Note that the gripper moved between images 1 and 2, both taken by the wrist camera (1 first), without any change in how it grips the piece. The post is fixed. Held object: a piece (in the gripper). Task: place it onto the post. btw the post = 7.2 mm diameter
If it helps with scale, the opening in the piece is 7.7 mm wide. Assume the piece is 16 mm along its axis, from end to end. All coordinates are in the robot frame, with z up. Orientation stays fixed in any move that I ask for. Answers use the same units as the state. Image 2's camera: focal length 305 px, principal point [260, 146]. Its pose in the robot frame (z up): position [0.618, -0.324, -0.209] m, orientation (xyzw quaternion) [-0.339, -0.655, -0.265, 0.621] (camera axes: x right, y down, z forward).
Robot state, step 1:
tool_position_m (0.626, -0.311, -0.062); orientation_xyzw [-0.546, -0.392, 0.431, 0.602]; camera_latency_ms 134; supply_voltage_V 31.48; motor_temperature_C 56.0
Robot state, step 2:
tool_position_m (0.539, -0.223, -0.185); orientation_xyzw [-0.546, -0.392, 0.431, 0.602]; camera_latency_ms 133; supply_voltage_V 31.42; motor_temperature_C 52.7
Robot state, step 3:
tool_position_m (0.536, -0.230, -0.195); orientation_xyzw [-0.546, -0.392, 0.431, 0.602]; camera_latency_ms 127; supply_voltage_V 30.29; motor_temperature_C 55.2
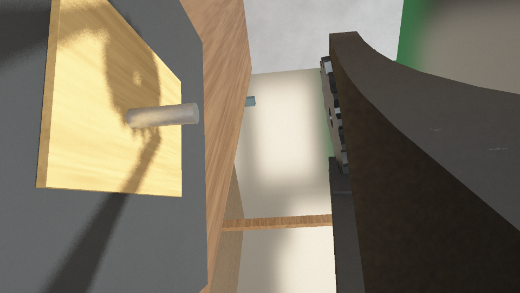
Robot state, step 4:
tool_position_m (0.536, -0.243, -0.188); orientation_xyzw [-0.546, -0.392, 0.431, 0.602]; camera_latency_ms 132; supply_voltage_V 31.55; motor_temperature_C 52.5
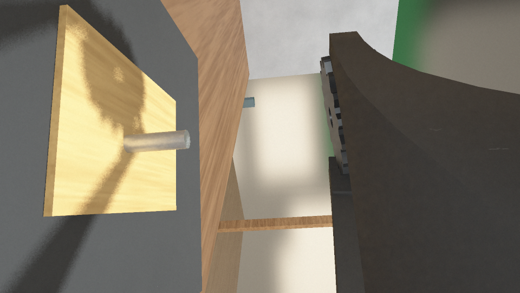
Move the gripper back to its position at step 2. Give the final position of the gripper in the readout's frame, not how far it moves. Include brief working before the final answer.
Now at (0.536, -0.243, -0.188)
Move by (0.003, 0.020, 0.003)
x: 0.536 + 0.003 = 0.539
y: -0.243 + 0.020 = -0.223
z: -0.188 + 0.003 = -0.185
Answer: (0.539, -0.223, -0.185)
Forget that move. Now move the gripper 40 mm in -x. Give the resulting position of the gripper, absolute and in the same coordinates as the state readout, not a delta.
(0.496, -0.243, -0.188)
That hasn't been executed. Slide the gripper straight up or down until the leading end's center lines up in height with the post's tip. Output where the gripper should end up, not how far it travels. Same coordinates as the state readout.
(0.536, -0.243, -0.242)
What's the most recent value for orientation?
[-0.546, -0.392, 0.431, 0.602]
